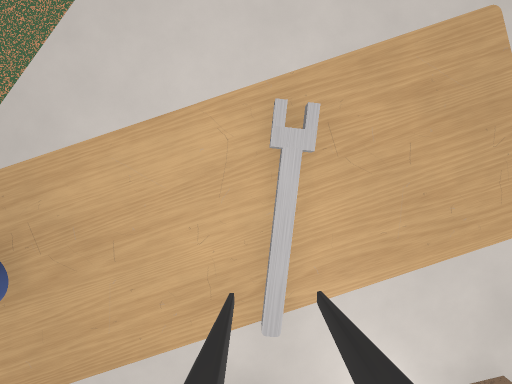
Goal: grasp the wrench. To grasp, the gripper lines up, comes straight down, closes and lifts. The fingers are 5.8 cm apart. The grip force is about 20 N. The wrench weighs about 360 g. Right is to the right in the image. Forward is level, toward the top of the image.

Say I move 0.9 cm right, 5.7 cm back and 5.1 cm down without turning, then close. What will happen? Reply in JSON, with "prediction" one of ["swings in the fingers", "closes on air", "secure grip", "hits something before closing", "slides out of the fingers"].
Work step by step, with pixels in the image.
Open fingertips: (249, 325) and (309, 324)
Their height above the table: 0.4 cm
Way in: clear.
The fingers overlap it by 0.6 cm from their tips.
Width at the pads: 1.8 cm
Once gripped, the pads press on it head-on.
Weight: about 360 g
Center of mass: (284, 211), 11.1 cm horizontally from the middle of where it's gripped
That's more twist than the pads can resist.
Answer: {"prediction": "swings in the fingers"}

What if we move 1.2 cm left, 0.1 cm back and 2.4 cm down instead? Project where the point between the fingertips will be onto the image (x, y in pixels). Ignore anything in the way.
(257, 282)

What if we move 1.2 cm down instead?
(273, 289)
